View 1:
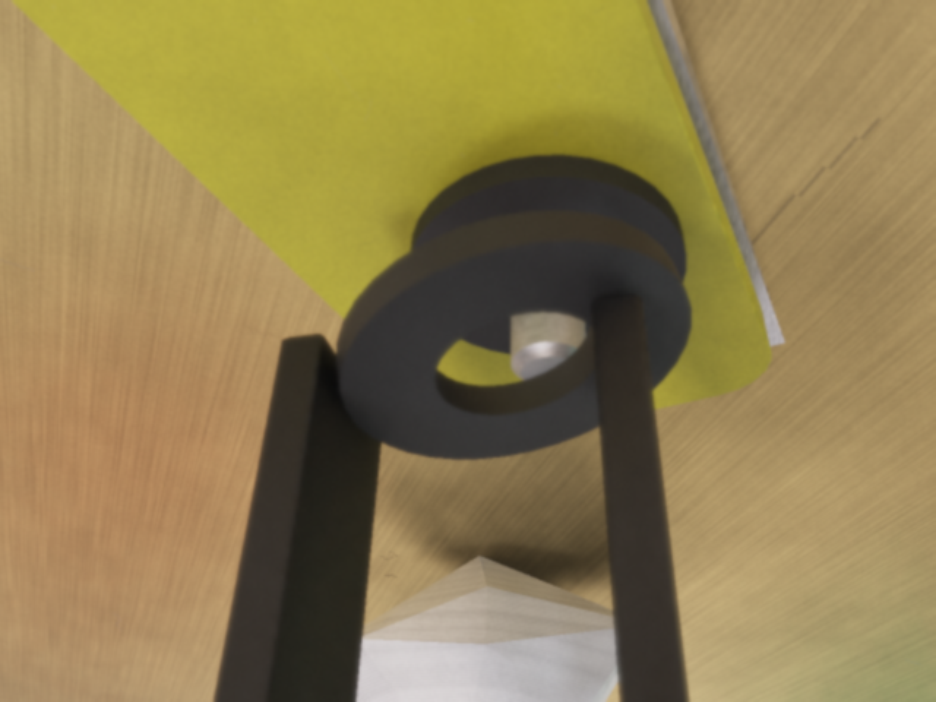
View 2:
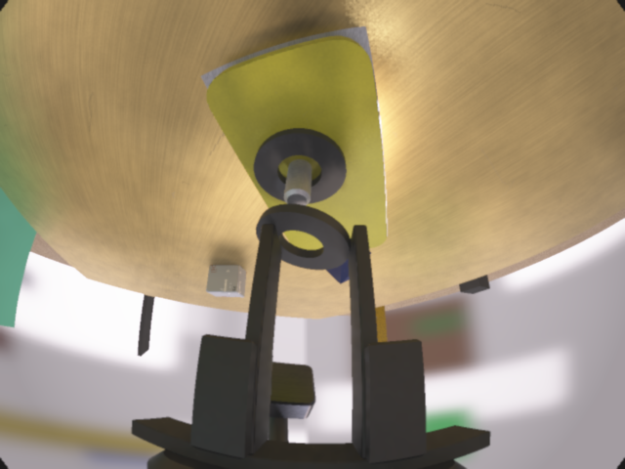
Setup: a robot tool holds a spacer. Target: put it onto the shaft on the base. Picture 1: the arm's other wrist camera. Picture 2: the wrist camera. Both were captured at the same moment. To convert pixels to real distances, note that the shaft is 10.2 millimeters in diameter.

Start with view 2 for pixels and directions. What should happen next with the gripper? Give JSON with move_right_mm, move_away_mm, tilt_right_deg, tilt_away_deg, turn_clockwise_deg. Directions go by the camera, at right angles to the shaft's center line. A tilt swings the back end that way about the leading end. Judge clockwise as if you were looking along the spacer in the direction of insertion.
{"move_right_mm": -3.8, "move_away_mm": -15.8, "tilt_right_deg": 12, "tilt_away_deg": 0, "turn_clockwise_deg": 0}
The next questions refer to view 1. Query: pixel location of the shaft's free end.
(549, 372)
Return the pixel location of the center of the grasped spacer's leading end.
(510, 337)
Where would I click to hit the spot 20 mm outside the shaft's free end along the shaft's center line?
(554, 512)
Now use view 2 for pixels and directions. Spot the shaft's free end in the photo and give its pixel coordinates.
(296, 200)
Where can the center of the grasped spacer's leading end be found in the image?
(303, 236)
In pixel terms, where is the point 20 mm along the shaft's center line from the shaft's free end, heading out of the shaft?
(292, 245)
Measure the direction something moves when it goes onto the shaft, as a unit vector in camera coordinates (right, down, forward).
[0.03, -0.82, 0.57]
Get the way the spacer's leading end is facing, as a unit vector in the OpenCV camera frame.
[0.24, -0.79, 0.57]
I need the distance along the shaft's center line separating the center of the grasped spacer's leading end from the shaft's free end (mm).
5.3 mm
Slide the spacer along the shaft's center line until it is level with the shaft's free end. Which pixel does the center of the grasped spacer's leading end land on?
(304, 226)
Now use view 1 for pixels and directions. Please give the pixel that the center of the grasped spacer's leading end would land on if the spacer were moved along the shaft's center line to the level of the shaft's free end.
(510, 300)
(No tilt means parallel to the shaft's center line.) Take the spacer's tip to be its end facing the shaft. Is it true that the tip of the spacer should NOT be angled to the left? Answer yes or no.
yes
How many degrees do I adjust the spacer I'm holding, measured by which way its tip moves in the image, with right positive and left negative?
12.5°
